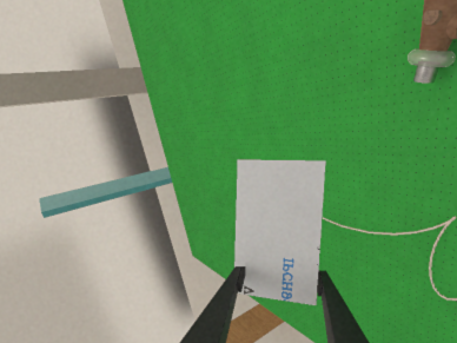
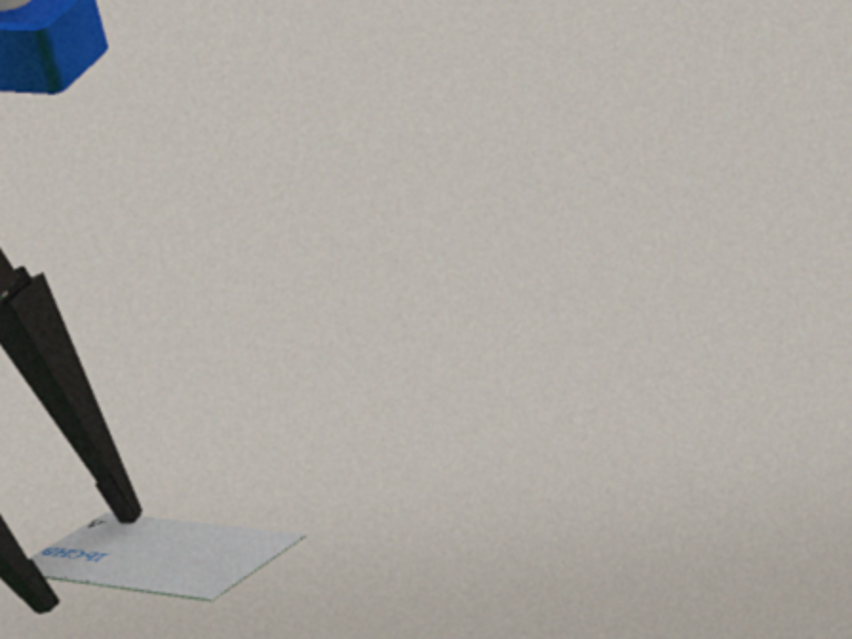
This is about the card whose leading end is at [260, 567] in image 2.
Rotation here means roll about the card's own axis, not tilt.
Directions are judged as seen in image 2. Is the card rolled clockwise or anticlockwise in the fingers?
clockwise
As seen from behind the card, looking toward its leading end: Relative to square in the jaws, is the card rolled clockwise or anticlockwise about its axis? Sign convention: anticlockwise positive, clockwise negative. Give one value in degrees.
14
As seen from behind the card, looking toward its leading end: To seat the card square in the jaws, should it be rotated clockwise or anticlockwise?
clockwise
